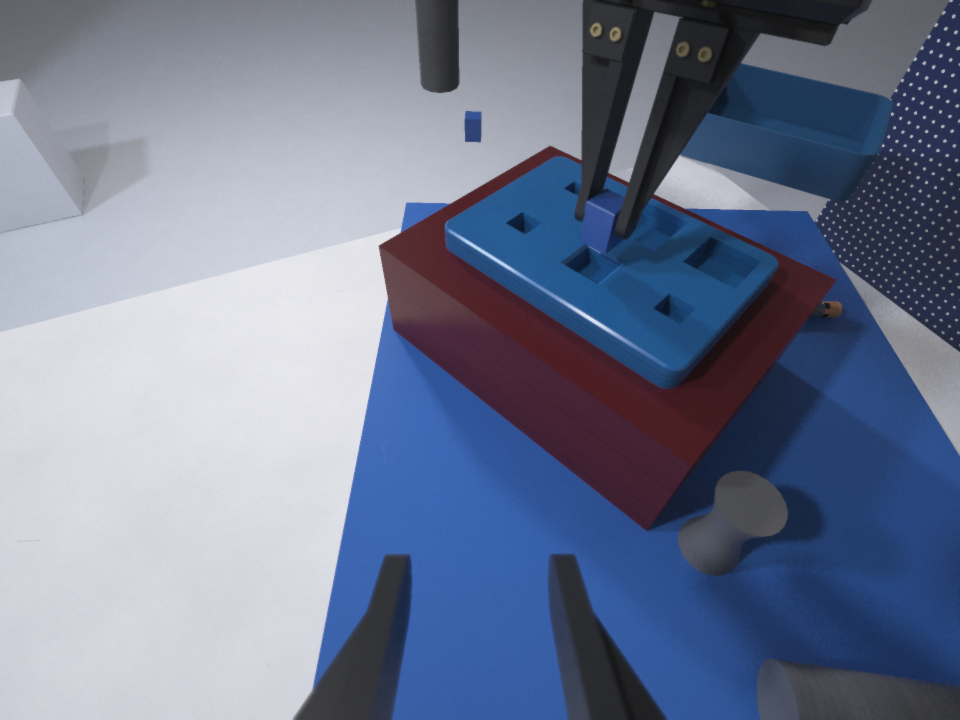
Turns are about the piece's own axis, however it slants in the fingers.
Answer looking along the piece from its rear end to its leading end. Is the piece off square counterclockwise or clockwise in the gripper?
Clockwise
